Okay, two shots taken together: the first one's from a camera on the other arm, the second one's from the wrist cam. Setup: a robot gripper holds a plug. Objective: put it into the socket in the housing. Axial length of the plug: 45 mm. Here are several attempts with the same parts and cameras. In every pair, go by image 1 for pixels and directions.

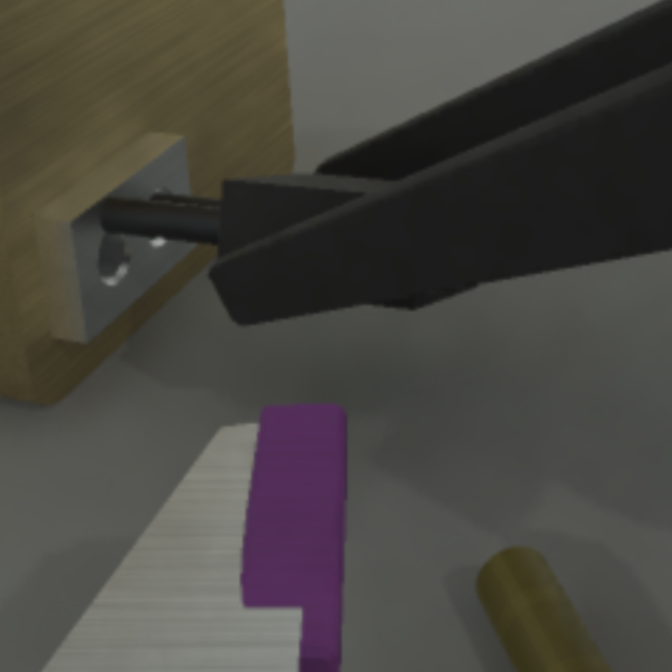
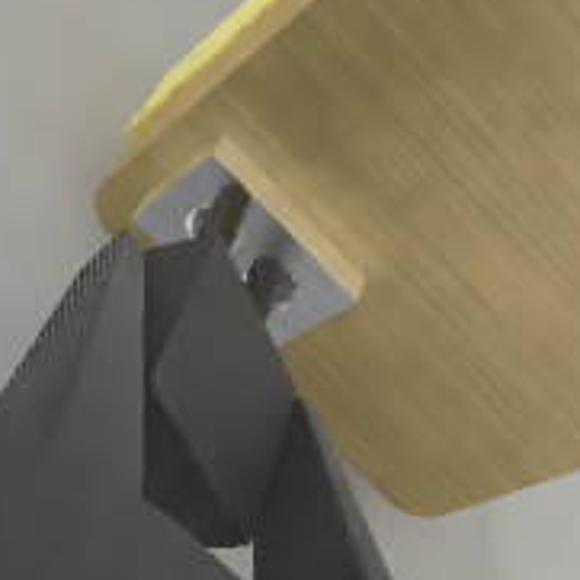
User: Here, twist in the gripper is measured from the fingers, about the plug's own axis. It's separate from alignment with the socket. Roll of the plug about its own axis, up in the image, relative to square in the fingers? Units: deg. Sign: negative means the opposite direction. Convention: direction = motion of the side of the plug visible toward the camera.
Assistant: 21.2

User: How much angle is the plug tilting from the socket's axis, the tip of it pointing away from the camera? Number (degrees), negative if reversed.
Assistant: -0.4

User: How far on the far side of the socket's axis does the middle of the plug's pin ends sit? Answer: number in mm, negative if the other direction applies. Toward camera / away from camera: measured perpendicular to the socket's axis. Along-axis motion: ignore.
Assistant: -5

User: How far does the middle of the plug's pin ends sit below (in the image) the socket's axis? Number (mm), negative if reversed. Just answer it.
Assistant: -3

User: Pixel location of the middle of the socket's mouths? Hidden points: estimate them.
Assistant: (138, 234)

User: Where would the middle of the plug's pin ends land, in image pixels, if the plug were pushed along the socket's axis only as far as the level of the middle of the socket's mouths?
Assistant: (123, 210)

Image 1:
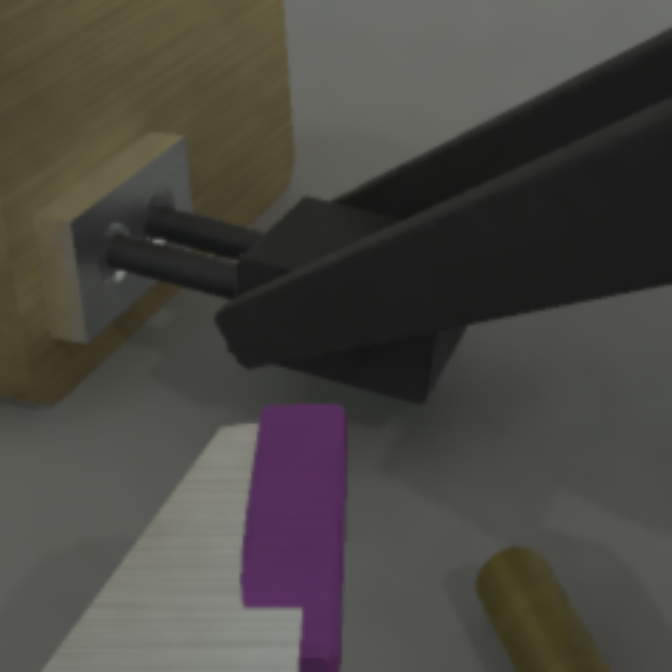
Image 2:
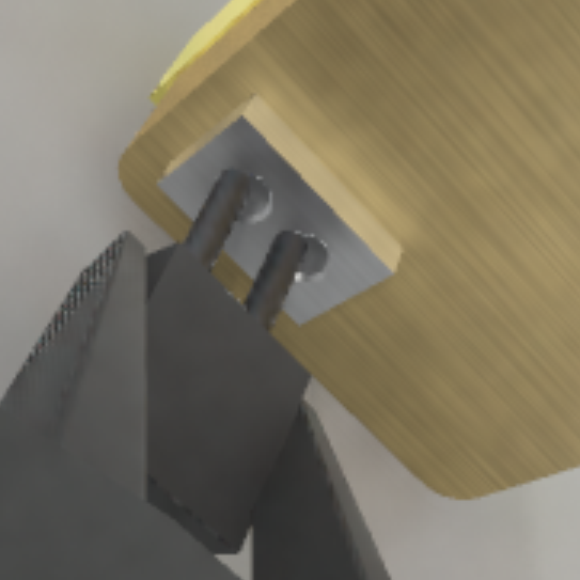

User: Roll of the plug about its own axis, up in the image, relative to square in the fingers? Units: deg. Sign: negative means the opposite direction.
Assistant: 7.7

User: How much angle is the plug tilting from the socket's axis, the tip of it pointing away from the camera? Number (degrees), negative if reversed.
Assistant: -9.2

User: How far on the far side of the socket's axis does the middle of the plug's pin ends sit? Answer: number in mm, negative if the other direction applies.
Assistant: -3

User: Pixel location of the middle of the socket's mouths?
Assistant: (138, 234)

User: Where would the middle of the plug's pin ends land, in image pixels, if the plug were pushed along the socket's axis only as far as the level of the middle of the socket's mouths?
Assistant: (126, 233)
